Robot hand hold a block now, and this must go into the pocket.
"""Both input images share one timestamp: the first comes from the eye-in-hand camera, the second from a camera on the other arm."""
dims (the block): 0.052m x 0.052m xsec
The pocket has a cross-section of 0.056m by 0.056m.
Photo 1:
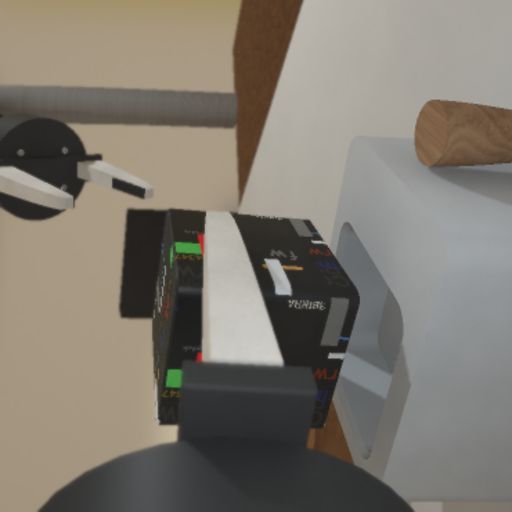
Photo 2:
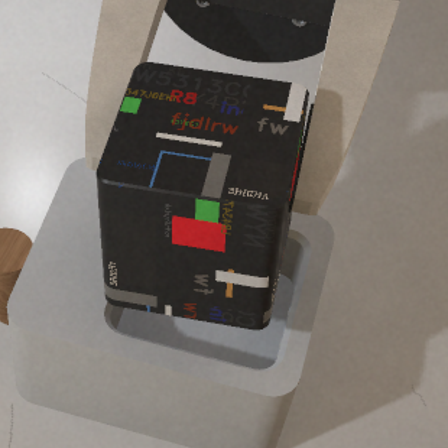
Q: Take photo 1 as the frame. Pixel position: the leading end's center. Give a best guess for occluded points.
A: [314, 316]

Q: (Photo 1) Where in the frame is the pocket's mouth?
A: [353, 332]

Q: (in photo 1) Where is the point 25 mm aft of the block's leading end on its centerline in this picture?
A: [243, 312]

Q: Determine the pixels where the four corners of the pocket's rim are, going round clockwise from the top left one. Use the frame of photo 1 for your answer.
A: [344, 220], [403, 320], [364, 461], [320, 340]

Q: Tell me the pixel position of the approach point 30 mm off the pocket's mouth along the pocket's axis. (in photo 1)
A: [267, 330]

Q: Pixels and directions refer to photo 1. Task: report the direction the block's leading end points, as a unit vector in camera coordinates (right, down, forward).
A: [0.99, 0.09, 0.14]

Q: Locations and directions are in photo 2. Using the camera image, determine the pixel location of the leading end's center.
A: [200, 257]

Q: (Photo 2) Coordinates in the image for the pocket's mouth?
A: [210, 280]

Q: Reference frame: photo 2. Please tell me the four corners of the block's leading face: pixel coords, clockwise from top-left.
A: [141, 190], [290, 214], [265, 331], [104, 303]

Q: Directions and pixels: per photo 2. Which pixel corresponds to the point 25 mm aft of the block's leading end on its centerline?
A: [203, 201]

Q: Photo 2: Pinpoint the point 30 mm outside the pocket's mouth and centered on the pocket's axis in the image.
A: [220, 222]

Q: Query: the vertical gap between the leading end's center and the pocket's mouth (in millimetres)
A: 13.6

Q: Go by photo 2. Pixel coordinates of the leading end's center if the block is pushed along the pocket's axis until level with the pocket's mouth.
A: [196, 282]

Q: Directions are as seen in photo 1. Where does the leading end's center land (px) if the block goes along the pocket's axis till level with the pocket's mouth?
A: [353, 317]

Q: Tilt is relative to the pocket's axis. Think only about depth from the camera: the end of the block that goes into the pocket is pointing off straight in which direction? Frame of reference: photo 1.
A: Away from the camera

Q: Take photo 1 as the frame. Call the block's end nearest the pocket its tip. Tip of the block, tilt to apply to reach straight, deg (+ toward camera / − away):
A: 5.6°

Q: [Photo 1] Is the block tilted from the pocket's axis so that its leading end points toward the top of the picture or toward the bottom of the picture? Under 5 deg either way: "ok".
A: ok

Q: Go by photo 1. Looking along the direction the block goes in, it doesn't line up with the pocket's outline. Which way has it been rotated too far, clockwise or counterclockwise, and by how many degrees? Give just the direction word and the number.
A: counterclockwise 3.1
